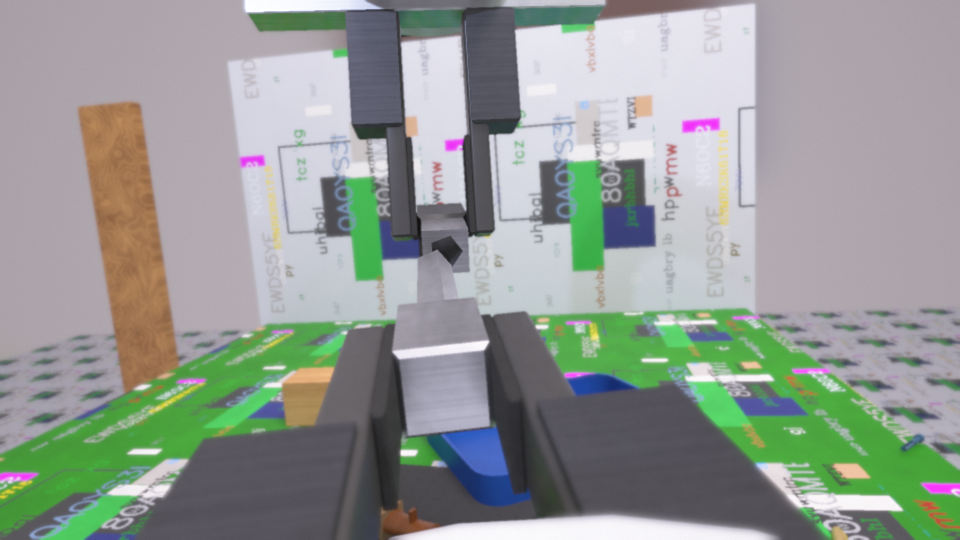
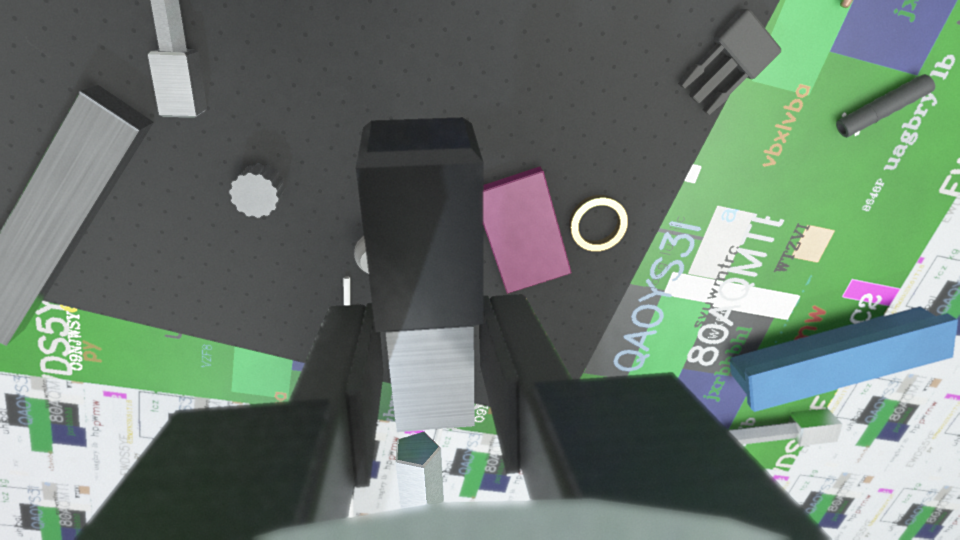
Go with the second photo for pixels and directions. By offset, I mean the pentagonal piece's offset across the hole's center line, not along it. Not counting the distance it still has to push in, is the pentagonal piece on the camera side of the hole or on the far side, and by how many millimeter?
On the far side, 1.3 mm.

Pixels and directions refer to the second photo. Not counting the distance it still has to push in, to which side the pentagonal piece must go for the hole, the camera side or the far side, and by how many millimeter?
To the camera side, 1.3 mm.

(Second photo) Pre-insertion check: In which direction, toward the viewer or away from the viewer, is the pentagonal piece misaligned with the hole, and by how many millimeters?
Away from the viewer, 1.3 mm

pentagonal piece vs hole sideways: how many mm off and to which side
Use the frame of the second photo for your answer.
4.4 mm, left

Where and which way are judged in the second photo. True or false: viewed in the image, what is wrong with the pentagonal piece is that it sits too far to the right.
False

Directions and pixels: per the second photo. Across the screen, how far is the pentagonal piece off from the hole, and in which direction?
4.4 mm to the left
